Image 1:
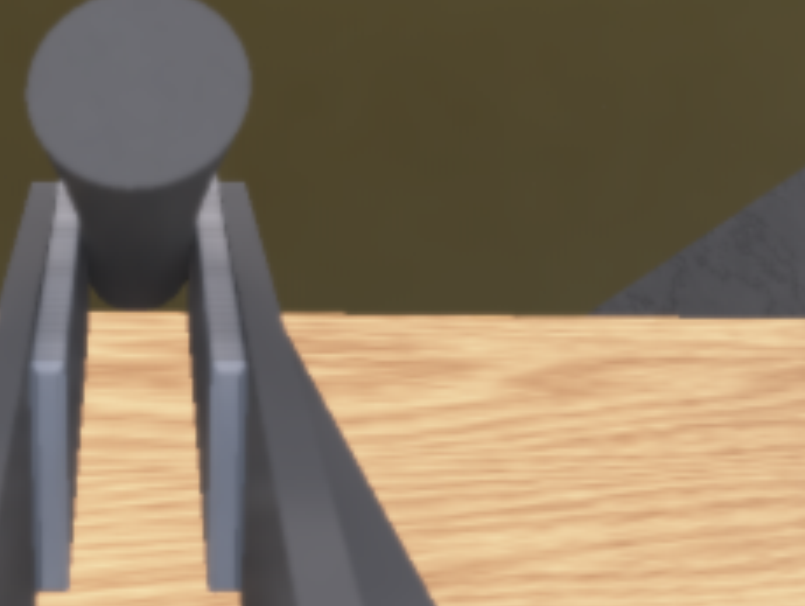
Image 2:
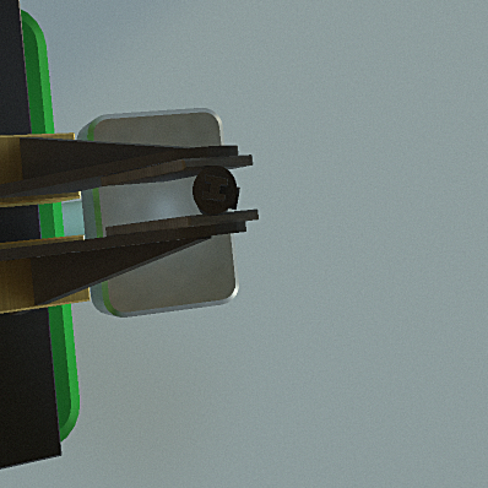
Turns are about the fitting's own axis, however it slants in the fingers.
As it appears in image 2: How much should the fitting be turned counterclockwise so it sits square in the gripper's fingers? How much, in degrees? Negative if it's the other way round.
+16
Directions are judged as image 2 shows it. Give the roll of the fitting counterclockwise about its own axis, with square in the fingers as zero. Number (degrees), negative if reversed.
-16
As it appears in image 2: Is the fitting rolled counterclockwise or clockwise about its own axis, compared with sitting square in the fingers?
clockwise
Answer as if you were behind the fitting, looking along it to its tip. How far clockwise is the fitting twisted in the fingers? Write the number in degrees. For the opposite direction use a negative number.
-16
